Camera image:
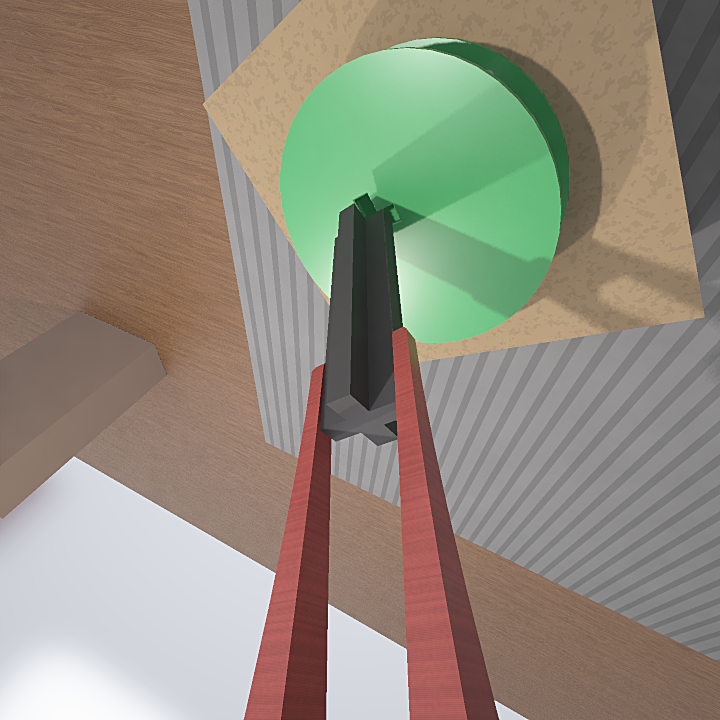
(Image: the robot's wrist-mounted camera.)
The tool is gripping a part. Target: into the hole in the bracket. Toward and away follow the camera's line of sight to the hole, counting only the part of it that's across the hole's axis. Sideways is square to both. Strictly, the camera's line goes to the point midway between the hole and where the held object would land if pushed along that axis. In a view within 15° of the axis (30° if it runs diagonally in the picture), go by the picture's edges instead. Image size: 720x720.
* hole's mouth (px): [373, 222]
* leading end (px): [363, 230]
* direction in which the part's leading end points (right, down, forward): [0.00, -0.74, 0.67]
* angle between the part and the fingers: 0°
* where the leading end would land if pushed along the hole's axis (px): [373, 219]
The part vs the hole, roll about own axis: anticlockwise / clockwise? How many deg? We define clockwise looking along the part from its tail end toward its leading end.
0°
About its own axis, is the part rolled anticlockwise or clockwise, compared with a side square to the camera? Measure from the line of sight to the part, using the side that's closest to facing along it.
anticlockwise
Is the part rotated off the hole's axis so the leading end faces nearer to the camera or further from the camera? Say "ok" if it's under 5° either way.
further
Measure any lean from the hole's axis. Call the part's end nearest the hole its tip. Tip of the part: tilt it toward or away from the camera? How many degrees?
Toward, 14°
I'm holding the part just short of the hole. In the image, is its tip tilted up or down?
Up
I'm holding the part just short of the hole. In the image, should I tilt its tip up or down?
Down
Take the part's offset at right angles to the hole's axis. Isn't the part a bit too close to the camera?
Yes
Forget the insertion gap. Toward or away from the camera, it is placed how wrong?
Too much toward the camera
